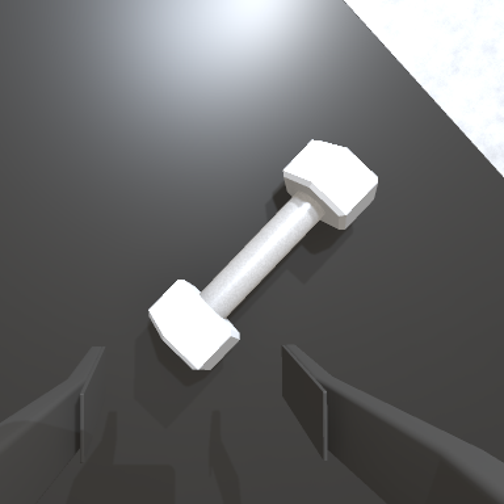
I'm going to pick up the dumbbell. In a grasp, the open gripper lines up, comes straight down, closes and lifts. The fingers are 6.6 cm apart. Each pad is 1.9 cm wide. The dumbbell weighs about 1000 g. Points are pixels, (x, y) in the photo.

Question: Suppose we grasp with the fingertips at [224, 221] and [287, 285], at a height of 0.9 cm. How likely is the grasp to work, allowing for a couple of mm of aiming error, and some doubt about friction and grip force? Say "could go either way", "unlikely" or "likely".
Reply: likely
